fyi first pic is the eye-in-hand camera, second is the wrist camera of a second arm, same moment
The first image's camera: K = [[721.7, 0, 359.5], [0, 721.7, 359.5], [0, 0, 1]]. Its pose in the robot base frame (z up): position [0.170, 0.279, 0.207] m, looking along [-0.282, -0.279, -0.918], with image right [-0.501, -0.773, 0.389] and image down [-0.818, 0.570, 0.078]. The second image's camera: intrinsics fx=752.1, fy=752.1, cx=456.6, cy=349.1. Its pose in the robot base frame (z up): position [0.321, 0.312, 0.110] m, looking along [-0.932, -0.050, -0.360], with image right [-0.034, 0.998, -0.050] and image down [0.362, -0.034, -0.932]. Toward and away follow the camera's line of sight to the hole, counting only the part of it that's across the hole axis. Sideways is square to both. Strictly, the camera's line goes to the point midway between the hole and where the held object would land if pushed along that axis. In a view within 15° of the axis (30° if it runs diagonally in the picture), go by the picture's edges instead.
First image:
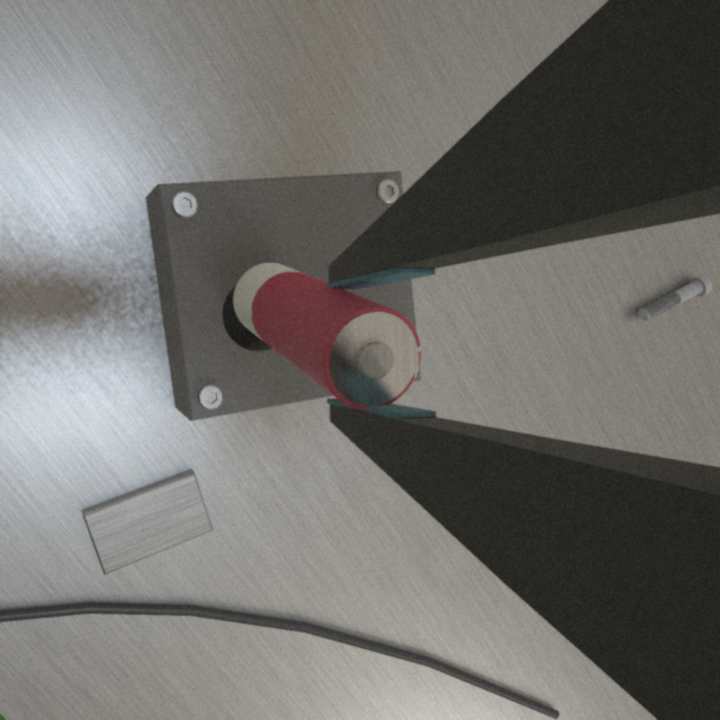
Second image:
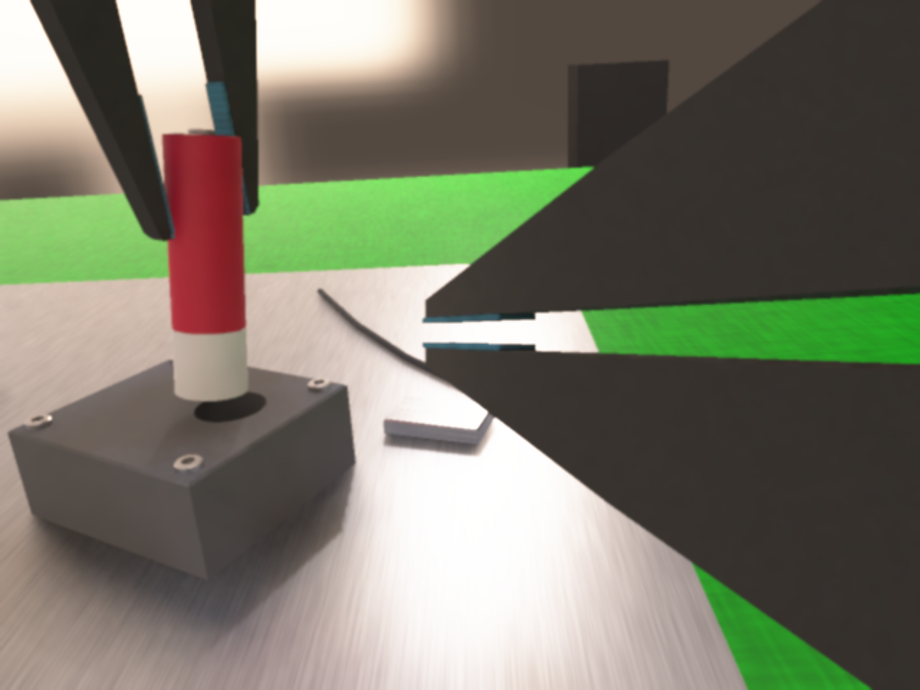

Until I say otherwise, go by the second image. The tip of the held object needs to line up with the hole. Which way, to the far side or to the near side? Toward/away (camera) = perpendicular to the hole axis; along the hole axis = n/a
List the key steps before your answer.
The second image: leading end at (212, 391), hole at (230, 406)
The first image: leading end at (269, 299), hole at (259, 314)
Let g be the gap along the axis, d the offset away from the second image's camera, and s the offset to the right in the second image
s ≈ -3.9 mm
In the second image it looks 4.7 mm out along the axis: 0.92 g + 0.4 d = 4.7
In the first image it looks 2.2 mm out along the axis: 0.26 g + 0.84 d - 0.48 s = 2.2
Solving: g = 5.7 mm, d = -1.4 mm
Final answer: far side
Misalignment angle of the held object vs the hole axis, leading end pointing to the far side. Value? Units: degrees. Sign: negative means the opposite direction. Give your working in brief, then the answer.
If it were straight, the held object would be seen about 68° from end-on
It's seen about 73° from end-on
Its rear end leans 73 - 68 = 5° to the far side, so its leading end points to the near side
Final answer: -5
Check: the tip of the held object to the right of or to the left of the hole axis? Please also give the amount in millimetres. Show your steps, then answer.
Leading end at (212, 391), hole at (230, 406)
Gap along the axis ≈ 5.7 mm
Pushed straight in, it lands at (215, 411)
Its miss has a component of 15.5 px left
Scale that way ≈ 3.93 px/mm
Offset = 15.5 / 3.93 = 3.9 mm
Final answer: left, 3.9 mm
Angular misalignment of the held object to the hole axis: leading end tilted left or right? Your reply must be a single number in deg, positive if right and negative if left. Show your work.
Leading end at (212, 391)
50 mm back along its center line: (204, 197)
If it were straight, that would be at (177, 200)
The difference has a component of 27.5 px right
At about 4.32 px/mm, that's 27.5 / 4.32 = 6.4 mm
Its rear end leans asin(6.4 / 50) = 7° that way, so its leading end points left
Final answer: -7
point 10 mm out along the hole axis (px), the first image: (269, 315)
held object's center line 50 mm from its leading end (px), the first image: (342, 341)
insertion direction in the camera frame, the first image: [-0.39, -0.08, 0.92]
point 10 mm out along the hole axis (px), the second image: (224, 372)
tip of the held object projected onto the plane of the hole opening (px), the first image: (263, 299)
